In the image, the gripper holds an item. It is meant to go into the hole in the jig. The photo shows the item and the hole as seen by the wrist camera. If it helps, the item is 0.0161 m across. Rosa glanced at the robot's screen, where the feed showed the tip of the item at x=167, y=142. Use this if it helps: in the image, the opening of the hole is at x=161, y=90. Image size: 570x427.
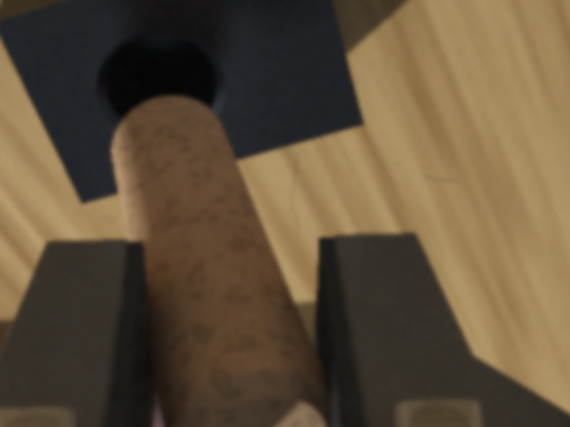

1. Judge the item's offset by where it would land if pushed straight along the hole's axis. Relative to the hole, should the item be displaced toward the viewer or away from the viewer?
Toward the viewer
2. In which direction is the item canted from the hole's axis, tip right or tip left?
left
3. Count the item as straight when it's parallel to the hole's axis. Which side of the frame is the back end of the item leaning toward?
Right
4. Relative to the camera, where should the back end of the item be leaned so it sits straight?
Away from the camera
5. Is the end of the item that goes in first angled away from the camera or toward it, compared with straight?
away
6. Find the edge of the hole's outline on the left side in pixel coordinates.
x=104, y=89
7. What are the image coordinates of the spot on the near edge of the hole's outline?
x=162, y=38
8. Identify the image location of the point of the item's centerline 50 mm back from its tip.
x=239, y=383
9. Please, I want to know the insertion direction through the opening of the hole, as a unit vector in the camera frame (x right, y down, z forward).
[-0.04, -0.58, 0.81]
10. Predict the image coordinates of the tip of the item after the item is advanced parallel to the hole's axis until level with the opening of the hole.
x=168, y=99
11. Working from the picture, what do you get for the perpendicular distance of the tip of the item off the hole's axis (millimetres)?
1.8 mm
